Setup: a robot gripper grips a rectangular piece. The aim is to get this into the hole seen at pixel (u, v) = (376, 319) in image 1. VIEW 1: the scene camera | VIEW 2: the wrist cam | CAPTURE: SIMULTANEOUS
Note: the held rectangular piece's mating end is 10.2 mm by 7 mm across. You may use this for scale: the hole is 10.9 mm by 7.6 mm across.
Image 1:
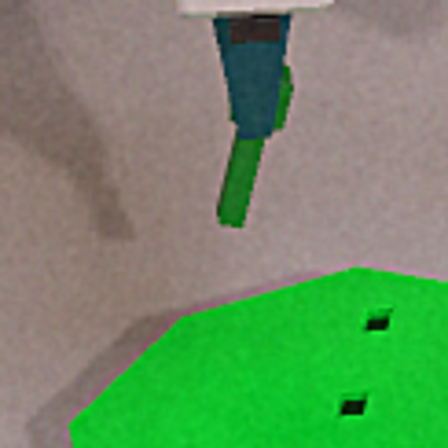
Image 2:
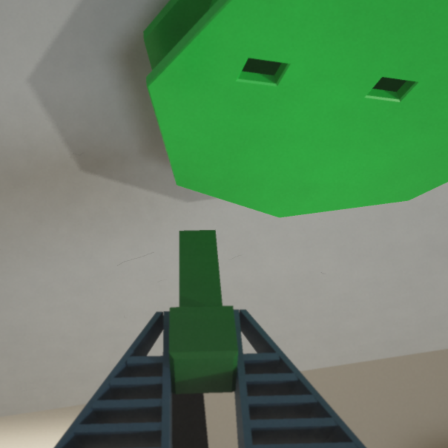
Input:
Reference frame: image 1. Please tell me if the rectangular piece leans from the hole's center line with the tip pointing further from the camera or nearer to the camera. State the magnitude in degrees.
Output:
2° nearer

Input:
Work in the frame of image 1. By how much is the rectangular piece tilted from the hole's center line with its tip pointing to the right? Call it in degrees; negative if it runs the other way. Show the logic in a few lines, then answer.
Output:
Tip at [229, 218]
20 mm back along its center line: [245, 154]
If it were straight, that would be at [213, 157]
The difference has a component of 31.8 px to the right
At about 3.73 px/mm, that's 31.8 / 3.73 = 8.5 mm
Its back end leans asin(8.5 / 20) = 25° that way, so its tip points to the left
=> -25

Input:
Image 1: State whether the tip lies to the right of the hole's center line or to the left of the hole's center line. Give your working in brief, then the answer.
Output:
Tip at [229, 218], hole at [376, 319]
Gap along the axis ≈ 30.2 mm
Pushed straight in, it lands at [253, 308]
Its miss has a component of 116.6 px to the left
Scale that way ≈ 3.62 px/mm
Offset = 116.6 / 3.62 = 32.2 mm
=> left

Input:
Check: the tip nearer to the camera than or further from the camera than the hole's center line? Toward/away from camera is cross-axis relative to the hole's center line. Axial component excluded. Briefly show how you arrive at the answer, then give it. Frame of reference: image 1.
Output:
Image 1: tip at [229, 218], hole at [376, 319]
Image 2: tip at [197, 238], hole at [262, 72]
Let g be the gap along the axis, d the offset away from image 1's camera, and s the offset to the right in image 1
s ≈ -32.2 mm
In image 1 it looks 36.2 mm out along the axis: 0.84 g + 0.54 d + 0.01 s = 36.2
In image 2 it looks -27.1 mm across the axis (right is positive): -0.98 d + 0.2 s = -27.1
Solving: g = 29.9 mm, d = 21.1 mm
=> further

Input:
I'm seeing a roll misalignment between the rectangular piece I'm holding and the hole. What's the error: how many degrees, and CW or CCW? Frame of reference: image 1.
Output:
15° CCW

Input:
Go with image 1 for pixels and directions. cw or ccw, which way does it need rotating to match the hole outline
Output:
cw
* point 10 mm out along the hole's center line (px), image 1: [369, 289]
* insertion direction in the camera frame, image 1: [0.13, 0.86, 0.50]
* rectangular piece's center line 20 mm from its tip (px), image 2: [199, 289]
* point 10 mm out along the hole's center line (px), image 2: [269, 103]
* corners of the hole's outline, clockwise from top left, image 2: [248, 59], [288, 64], [276, 85], [238, 80]
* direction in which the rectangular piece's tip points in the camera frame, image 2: [-0.02, -0.60, 0.80]
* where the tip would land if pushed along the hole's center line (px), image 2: [188, 151]

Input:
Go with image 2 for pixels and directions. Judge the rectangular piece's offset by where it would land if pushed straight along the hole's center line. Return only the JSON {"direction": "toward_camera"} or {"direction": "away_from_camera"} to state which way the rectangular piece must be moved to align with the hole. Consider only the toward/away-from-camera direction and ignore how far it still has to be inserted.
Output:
{"direction": "toward_camera"}

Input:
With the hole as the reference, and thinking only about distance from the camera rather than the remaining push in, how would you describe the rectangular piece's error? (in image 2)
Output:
Further from the camera than the target

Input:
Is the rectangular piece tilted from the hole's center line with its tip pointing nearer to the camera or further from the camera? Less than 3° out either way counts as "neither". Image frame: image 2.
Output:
further

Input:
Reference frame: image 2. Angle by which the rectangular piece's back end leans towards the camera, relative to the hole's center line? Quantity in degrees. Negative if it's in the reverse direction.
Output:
25
